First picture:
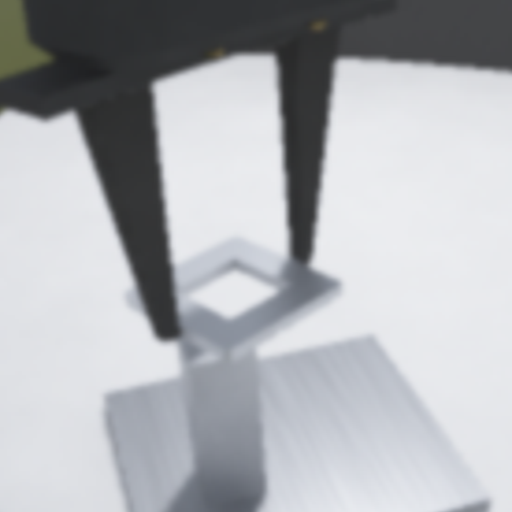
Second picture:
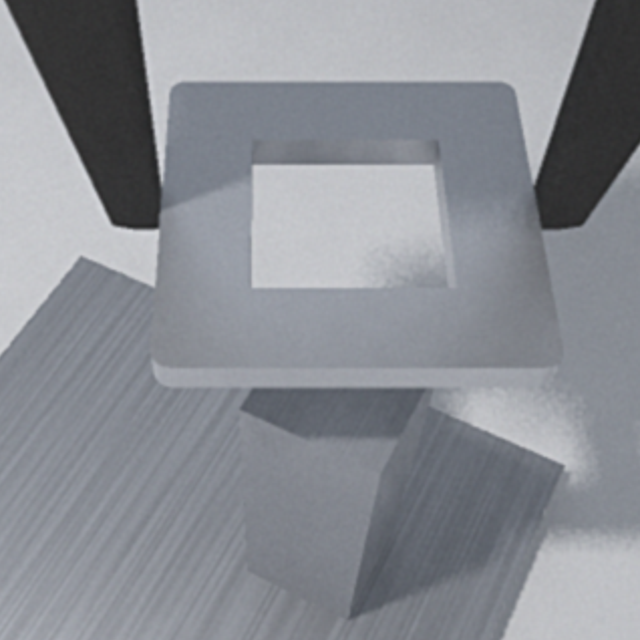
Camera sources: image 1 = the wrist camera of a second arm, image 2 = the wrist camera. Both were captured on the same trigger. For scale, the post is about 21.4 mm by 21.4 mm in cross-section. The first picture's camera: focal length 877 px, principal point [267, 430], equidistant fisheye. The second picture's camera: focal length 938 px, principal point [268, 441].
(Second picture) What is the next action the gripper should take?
Turn the held square ring 28 degrees clockwise, as seen from its back end. Move the held square ring 0.18 cm to the right and 1.02 cm toward the viewer. Then guide it straight on.
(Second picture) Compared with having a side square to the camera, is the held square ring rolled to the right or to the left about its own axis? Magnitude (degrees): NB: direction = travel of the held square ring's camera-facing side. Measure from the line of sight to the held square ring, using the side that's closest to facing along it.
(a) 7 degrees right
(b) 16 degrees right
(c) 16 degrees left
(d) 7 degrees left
a
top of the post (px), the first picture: [214, 340]
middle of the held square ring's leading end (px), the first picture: [233, 299]
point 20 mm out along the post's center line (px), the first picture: [208, 285]
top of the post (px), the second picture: [342, 382]
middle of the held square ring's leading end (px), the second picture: [346, 234]
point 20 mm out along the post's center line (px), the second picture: [354, 292]
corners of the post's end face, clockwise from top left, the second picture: [308, 299], [443, 355], [380, 474], [238, 409]
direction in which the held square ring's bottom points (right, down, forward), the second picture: [0.00, 0.49, 0.87]
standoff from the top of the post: 1.88 cm
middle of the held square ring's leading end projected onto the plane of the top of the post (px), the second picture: [337, 322]
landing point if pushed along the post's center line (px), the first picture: [238, 351]
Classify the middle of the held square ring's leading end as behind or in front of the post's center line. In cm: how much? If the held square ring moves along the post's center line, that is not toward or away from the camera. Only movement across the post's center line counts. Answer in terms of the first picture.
in front, 0.77 cm
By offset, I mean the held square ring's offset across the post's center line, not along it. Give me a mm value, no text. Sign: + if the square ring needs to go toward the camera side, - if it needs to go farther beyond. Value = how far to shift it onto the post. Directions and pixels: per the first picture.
-7.7
